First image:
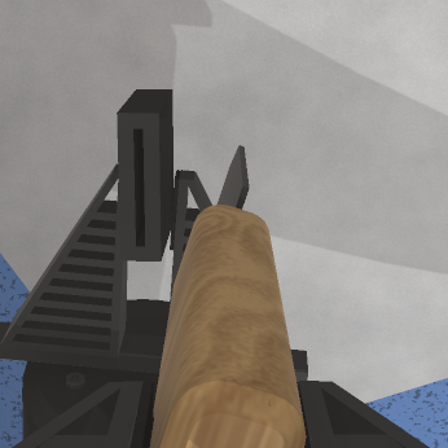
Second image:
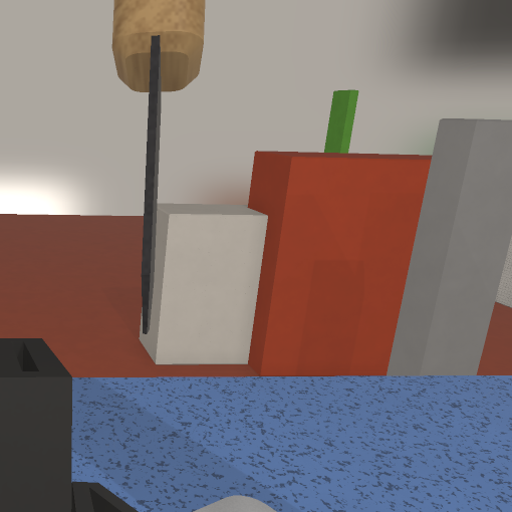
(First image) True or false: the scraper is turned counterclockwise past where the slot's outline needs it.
False
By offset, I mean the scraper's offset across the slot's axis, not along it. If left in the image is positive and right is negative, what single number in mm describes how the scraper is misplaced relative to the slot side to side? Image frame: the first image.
-18 mm
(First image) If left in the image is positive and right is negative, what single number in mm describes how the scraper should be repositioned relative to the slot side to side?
+18 mm
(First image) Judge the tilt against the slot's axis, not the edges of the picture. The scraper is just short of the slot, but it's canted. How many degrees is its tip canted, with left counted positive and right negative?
+2°
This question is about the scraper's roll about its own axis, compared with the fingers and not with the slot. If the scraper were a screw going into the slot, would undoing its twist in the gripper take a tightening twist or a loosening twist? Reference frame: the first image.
It would take a loosening twist of 18 degrees.
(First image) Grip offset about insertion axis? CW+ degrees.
+18°
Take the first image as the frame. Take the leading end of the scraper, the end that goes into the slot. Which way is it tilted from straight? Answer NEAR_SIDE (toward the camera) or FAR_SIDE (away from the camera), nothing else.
FAR_SIDE
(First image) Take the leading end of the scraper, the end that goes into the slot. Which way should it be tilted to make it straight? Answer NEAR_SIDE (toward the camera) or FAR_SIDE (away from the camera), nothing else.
NEAR_SIDE
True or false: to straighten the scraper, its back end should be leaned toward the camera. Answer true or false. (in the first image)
false
